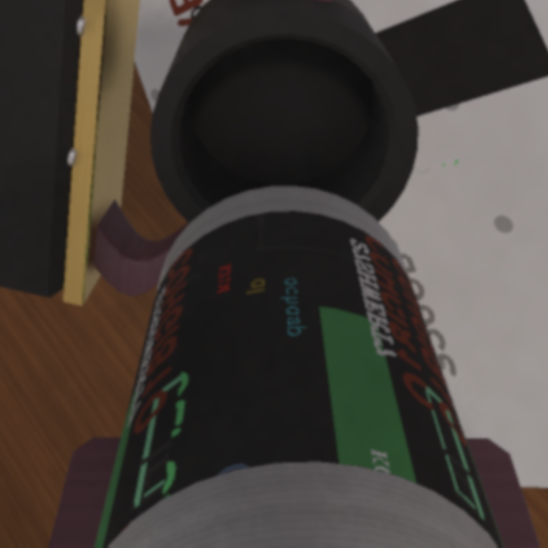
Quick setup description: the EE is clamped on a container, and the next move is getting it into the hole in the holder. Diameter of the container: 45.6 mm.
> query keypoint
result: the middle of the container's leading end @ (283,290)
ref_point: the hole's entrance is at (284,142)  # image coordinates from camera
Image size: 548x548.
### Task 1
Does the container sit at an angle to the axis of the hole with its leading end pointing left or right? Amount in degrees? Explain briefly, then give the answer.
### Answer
Leading end at (283,290)
30 mm back along its center line: (291,452)
If it were straight, that would be at (291,452)
The difference has a component of 0.0 px right
At about 7.39 px/mm, that's 0.0 / 7.39 = 0.0 mm
Its tail end leans asin(0.0 / 30) = 0° that way
Answer: 0°
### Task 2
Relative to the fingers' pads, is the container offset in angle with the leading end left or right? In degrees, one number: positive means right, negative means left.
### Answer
0
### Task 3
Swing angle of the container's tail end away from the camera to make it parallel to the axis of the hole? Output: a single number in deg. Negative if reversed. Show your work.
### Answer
Leading end at (283,290)
30 mm back along its center line: (291,452)
If it were straight, that would be at (291,452)
The difference has a component of 0.0 px farther from the camera
At about 5.85 px/mm, that's 0.0 / 5.85 = 0.0 mm
Its tail end leans asin(0.0 / 30) = 0° that way
Answer: 0
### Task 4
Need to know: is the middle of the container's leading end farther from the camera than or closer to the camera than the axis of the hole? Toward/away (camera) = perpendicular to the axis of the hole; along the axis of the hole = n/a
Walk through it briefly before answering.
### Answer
Leading end at (283,290), hole at (284,142)
Gap along the axis ≈ 26.2 mm
Pushed straight in, it lands at (279,206)
Its miss has a component of 64.1 px farther from the camera
Scale that way ≈ 3.98 px/mm
Offset = 64.1 / 3.98 = 16.1 mm
Answer: farther
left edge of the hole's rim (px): (178,148)
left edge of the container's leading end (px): (172,297)
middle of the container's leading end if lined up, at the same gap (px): (290,213)
